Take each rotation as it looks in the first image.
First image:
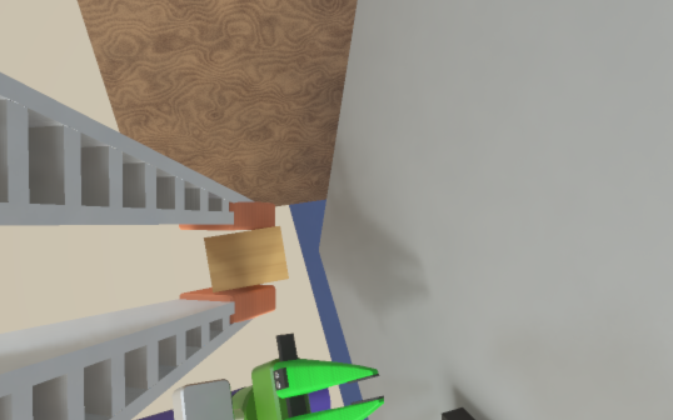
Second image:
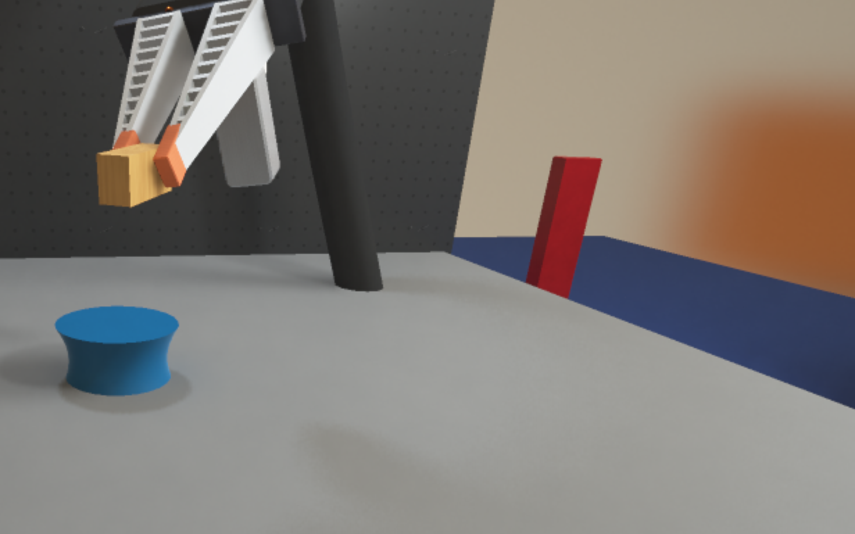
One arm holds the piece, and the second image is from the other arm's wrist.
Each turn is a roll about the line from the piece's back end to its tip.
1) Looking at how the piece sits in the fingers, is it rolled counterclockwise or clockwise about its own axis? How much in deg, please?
9° counterclockwise
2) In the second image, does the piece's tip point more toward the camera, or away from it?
Toward
